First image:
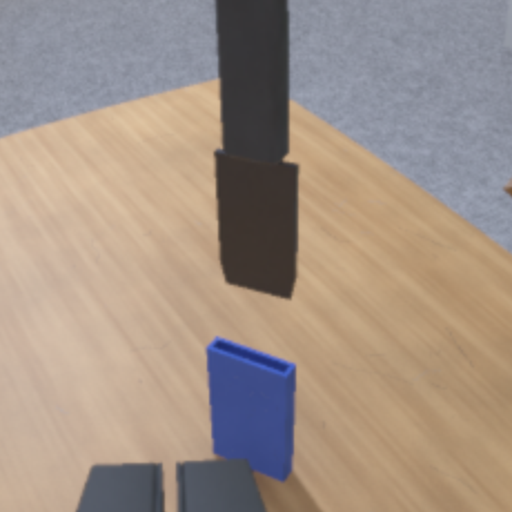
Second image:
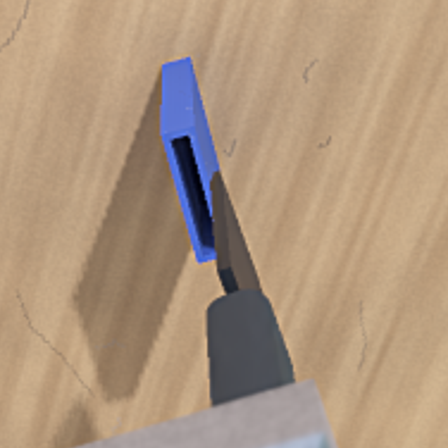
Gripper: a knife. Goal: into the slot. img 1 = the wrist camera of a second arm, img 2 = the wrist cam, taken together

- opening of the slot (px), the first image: (250, 356)
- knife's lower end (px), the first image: (258, 290)
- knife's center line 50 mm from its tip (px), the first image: (255, 129)
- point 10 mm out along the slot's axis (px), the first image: (250, 329)
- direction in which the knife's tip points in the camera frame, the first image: [0.06, 0.71, 0.70]
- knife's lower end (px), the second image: (235, 222)
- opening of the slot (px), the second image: (195, 196)
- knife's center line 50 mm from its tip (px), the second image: (252, 363)
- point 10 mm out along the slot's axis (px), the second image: (197, 217)
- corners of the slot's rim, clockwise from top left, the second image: (170, 139), (188, 134), (220, 251), (202, 256)
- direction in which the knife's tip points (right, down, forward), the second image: [0.06, -0.46, 0.89]
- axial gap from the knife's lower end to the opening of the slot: 18.8 mm
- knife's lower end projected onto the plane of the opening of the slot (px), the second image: (230, 182)
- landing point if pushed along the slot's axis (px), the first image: (259, 341)

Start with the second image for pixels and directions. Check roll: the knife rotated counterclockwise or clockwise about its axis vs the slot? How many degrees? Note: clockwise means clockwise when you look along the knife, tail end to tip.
counterclockwise, 5°

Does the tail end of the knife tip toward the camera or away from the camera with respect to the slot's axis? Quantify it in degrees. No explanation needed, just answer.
0°

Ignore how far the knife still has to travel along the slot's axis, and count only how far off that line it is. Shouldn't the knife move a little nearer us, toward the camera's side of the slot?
No

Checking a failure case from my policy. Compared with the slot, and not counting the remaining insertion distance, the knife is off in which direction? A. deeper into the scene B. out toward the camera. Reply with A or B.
B
